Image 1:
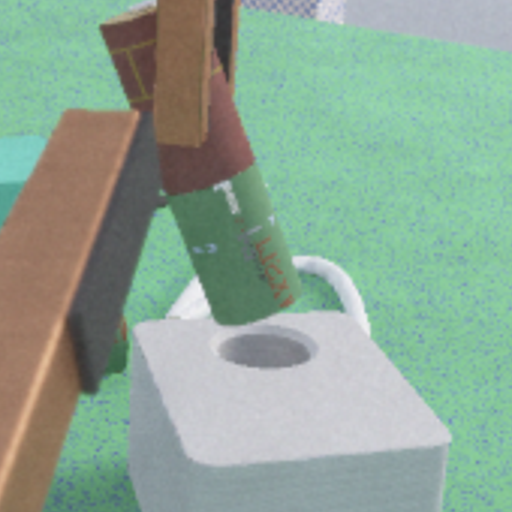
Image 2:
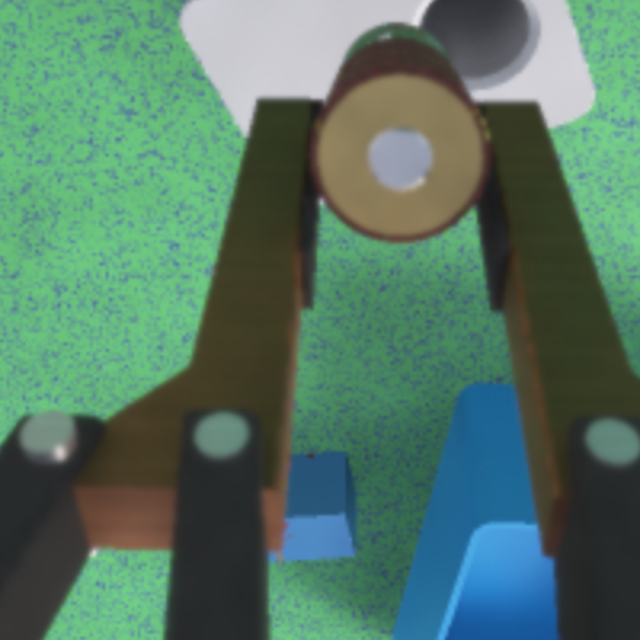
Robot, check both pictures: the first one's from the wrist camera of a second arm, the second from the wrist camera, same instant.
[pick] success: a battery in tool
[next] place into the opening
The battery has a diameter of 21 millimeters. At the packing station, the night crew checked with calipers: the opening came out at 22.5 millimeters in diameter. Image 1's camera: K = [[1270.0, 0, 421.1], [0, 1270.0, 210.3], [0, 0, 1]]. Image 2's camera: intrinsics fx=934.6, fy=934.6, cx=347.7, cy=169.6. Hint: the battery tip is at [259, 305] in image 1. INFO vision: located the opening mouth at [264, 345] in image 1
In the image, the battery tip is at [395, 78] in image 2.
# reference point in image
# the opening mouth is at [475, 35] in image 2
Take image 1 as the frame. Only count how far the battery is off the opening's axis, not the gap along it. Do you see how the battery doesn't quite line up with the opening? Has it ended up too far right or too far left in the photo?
It's ended up too far left.

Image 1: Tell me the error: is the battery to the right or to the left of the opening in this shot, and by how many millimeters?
To the left, 1.7 millimeters

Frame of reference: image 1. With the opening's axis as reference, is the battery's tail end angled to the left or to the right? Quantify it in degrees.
23° left

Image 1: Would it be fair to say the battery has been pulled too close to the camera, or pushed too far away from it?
pulled

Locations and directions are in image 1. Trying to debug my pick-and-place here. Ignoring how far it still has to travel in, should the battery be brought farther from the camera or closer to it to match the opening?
Farther
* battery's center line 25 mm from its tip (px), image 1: [221, 204]
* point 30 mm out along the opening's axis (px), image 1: [273, 227]
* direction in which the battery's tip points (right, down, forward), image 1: [0.30, 0.91, 0.30]
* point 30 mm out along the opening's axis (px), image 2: [490, 116]
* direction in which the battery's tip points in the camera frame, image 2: [0.04, -0.22, 0.97]
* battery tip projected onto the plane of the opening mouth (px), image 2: [393, 35]
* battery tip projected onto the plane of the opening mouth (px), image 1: [254, 374]
